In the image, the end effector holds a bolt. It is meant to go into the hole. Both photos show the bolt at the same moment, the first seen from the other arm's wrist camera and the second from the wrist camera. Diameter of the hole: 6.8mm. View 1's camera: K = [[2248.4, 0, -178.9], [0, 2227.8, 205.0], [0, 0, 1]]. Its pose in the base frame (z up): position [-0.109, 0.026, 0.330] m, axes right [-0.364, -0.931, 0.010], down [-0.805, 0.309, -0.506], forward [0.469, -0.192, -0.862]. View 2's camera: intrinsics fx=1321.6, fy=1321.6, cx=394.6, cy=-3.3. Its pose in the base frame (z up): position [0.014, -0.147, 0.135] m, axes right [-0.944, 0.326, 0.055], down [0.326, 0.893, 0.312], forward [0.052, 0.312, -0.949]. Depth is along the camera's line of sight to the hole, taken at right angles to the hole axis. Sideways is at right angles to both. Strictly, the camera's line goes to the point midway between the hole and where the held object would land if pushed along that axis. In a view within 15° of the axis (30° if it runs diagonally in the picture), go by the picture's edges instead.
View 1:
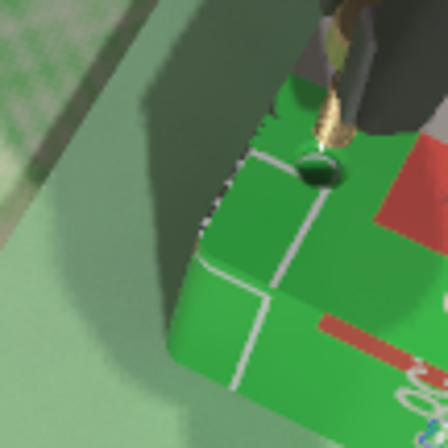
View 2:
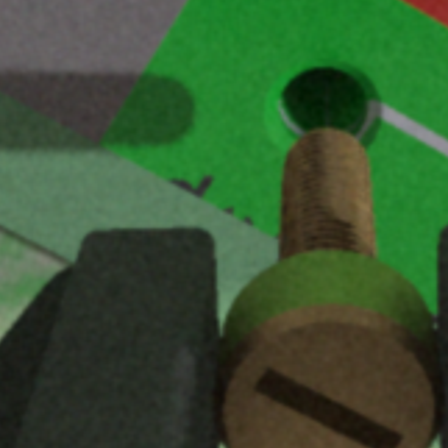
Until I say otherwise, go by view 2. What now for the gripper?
It's lined up and straight, so push it straight in.
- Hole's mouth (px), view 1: (321, 164)
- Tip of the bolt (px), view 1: (333, 133)
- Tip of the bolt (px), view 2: (326, 166)
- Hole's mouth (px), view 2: (323, 113)
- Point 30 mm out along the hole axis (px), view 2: (325, 335)
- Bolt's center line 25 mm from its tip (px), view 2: (328, 380)
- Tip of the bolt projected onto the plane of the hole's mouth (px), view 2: (325, 113)
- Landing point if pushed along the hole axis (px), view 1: (321, 165)
